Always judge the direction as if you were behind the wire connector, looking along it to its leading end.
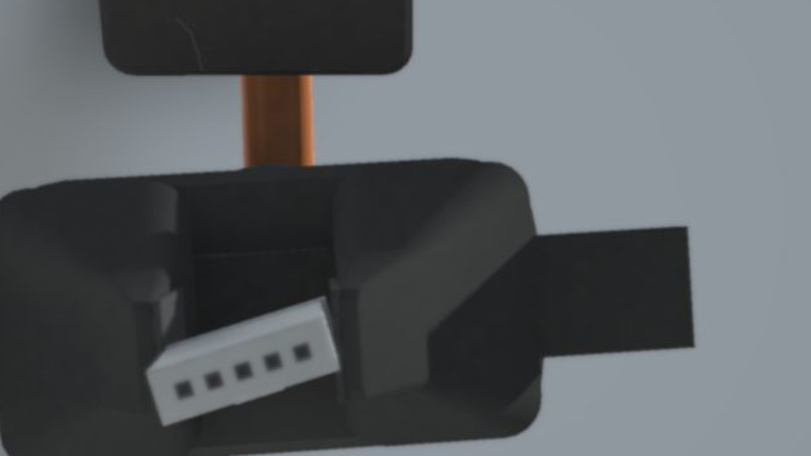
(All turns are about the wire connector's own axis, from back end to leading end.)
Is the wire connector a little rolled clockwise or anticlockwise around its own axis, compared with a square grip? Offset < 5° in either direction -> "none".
Clockwise
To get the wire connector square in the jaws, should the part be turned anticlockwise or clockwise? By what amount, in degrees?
Anticlockwise, 14°
